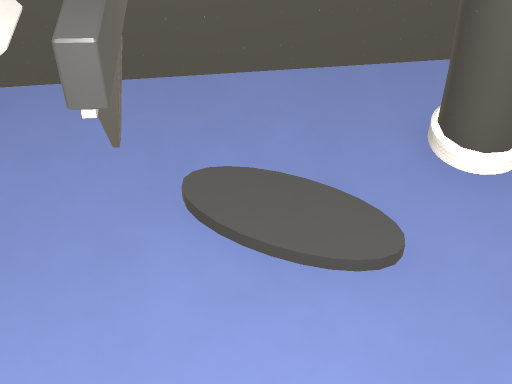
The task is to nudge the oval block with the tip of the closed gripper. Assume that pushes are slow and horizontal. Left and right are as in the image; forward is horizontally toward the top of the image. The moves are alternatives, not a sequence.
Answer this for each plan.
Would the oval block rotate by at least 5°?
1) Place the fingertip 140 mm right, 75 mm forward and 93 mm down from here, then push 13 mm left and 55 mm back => No.
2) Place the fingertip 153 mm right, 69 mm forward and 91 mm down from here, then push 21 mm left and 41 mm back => No.
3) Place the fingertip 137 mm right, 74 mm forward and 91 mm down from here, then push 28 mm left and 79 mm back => Yes.
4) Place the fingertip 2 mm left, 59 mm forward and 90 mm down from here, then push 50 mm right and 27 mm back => No.
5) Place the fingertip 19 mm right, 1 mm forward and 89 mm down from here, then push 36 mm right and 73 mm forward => Yes.
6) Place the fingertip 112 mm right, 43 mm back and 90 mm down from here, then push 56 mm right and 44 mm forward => Yes.
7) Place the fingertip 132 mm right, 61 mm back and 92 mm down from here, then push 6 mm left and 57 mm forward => No.
